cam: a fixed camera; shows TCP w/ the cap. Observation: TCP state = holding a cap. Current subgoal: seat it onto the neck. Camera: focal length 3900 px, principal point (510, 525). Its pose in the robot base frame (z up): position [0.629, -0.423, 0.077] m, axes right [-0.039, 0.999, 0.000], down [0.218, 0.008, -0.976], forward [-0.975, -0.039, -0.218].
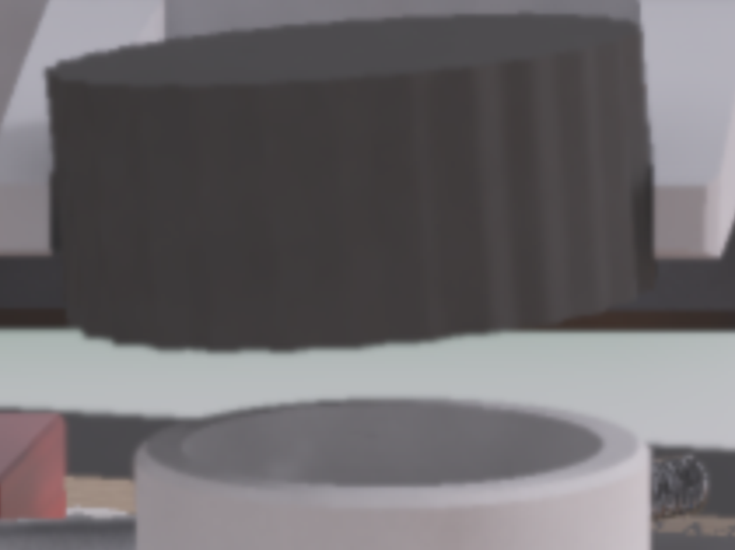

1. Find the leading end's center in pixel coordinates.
(363, 298)

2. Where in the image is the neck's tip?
(392, 443)

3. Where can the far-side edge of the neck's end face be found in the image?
(391, 397)

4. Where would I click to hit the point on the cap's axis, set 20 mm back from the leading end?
(344, 64)

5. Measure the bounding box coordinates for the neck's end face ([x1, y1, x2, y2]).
[145, 397, 639, 495]

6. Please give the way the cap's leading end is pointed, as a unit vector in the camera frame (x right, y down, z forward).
[0.07, 0.97, 0.22]

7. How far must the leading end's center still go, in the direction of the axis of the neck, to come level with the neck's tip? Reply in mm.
12.0 mm

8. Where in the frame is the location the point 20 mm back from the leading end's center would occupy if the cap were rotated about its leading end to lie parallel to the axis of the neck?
(361, 64)

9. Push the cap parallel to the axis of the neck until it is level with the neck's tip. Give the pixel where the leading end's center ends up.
(364, 435)

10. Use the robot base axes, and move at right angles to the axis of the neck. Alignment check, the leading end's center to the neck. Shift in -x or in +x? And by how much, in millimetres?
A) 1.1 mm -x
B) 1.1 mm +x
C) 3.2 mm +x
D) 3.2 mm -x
C

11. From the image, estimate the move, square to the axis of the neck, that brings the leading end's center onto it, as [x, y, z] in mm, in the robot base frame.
[3.2, 2.7, 0.0]

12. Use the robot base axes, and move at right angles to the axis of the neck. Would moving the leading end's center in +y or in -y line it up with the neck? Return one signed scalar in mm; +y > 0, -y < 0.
2.7

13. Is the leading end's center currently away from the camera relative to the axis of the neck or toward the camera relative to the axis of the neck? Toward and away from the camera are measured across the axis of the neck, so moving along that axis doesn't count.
away

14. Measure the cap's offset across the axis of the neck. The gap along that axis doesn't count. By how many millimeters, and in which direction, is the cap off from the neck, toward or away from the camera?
3.4 mm away from the camera
